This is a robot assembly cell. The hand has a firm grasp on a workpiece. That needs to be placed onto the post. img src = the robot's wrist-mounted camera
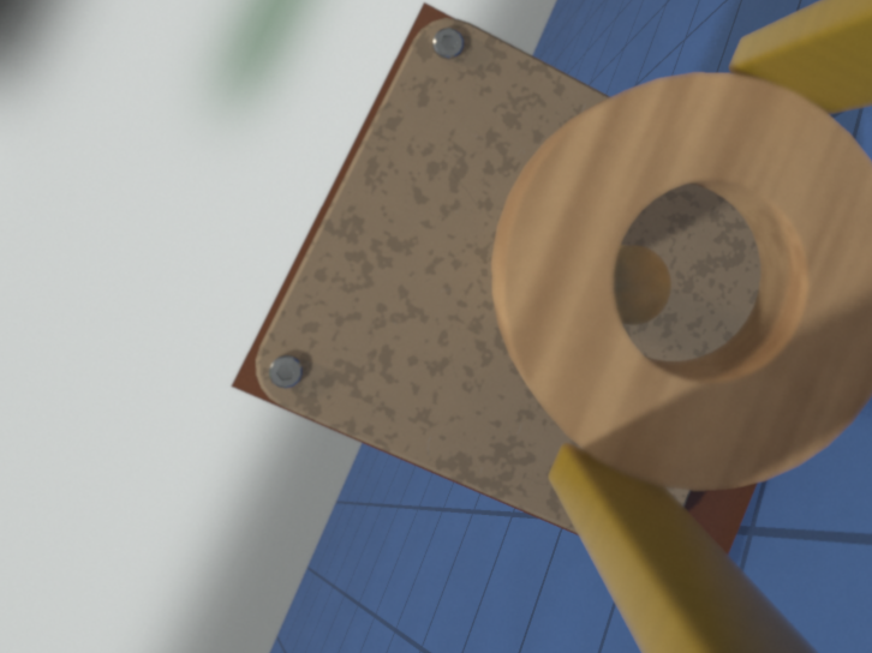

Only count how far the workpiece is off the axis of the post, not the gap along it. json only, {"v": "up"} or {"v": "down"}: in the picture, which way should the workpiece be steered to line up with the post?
{"v": "down"}

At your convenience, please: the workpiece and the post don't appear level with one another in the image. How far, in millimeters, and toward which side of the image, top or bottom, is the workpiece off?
Toward the top, 2 mm

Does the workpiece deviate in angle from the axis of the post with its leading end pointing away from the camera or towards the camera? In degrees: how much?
away, 4°

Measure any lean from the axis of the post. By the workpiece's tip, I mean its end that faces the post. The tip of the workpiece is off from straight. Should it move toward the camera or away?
toward

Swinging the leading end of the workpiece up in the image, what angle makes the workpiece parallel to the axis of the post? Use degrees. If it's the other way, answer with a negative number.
-3

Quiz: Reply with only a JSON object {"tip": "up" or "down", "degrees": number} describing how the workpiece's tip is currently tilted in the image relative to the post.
{"tip": "up", "degrees": 3}

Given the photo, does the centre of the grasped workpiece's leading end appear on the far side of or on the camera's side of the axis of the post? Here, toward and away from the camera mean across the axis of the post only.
far side

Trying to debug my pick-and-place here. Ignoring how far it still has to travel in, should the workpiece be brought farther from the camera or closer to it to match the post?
Closer

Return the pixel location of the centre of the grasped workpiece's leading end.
(675, 271)

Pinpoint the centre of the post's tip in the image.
(633, 284)

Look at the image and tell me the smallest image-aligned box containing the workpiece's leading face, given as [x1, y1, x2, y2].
[491, 87, 848, 456]

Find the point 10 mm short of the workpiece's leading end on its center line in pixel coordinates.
(702, 278)

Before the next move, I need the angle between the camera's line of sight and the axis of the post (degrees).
19°

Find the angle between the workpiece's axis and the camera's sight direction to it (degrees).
17°

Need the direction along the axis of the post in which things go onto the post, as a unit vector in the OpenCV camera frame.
[-0.22, 0.05, 0.97]

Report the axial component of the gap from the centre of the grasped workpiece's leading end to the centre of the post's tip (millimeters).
4 mm

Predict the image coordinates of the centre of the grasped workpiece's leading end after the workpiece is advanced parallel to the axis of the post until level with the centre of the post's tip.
(664, 271)
